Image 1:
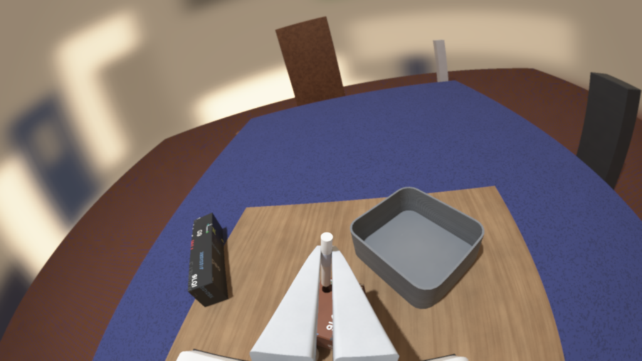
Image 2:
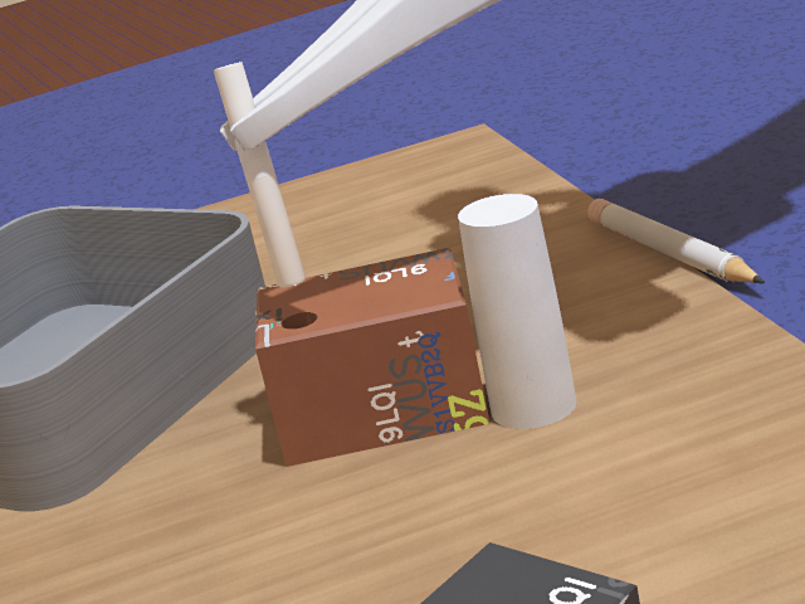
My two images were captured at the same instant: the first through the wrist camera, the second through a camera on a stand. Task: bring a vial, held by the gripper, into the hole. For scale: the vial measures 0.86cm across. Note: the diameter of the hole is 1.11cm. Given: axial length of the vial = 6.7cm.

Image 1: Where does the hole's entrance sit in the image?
[327, 288]

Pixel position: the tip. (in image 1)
[325, 283]

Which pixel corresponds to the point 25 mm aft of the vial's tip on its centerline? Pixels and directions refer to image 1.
[326, 268]

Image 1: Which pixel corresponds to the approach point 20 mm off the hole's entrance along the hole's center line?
[322, 277]

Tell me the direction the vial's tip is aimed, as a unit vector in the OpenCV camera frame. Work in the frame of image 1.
[0.01, 0.82, 0.57]

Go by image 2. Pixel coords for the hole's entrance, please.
[299, 320]

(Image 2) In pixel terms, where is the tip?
[292, 283]

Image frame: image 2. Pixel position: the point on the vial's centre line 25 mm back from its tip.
[268, 203]

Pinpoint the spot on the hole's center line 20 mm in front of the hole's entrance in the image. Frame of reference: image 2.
[284, 260]

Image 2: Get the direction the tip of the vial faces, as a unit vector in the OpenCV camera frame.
[0.27, 0.95, 0.18]

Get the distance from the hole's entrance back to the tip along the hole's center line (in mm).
11.5

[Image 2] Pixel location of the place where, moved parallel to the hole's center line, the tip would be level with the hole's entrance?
[301, 318]

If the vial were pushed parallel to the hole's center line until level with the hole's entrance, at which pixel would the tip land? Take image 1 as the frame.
[328, 289]

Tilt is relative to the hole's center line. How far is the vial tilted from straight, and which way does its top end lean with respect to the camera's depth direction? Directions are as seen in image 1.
6 degrees, top end toward the camera

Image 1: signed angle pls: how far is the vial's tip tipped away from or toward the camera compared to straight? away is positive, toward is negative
+6°

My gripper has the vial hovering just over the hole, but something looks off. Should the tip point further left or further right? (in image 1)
Further right.

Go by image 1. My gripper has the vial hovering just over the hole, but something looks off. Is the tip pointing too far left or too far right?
Too far left.

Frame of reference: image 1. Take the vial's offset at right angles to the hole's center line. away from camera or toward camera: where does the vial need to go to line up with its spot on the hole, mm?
away from camera, 1.5 mm

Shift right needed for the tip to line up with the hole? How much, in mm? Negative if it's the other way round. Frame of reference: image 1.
-0.8

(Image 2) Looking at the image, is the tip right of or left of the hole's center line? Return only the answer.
Right

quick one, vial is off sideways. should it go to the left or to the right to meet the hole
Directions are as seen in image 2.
to the left

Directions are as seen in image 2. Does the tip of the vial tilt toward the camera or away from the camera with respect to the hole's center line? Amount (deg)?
13° toward

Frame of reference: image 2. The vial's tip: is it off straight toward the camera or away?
Toward, by 13°.
